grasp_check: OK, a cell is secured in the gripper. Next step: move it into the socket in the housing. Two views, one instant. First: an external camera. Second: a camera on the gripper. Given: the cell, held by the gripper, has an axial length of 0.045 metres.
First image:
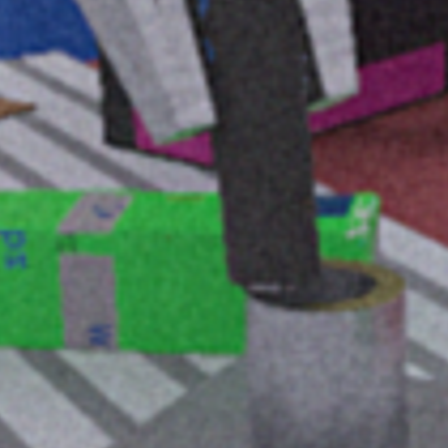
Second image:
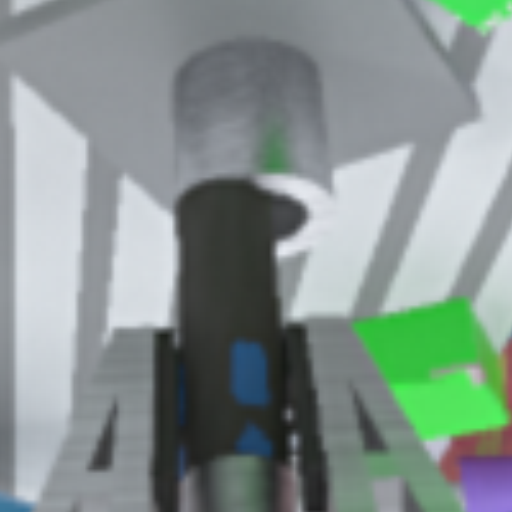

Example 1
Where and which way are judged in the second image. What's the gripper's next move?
Swing the cell's rear end 5° away from the camera, pivoting on its tip. Move the cell 3.5 mm right and 4.2 mm away from the camera. Then slide it straight in.
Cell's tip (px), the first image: x=274, y=277
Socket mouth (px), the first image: x=324, y=285
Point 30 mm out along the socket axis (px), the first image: x=316, y=14
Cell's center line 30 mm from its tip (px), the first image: x=249, y=7
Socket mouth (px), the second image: x=256, y=219
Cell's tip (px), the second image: x=223, y=204
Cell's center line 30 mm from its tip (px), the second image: x=237, y=459
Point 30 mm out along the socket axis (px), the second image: x=277, y=480
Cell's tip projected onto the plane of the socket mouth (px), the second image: x=223, y=200
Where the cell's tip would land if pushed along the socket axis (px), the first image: x=274, y=282

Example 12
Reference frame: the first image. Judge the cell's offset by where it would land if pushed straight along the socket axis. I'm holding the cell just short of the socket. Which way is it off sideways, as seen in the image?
Left.

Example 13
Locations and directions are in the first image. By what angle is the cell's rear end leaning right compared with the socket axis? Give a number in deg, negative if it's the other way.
-3
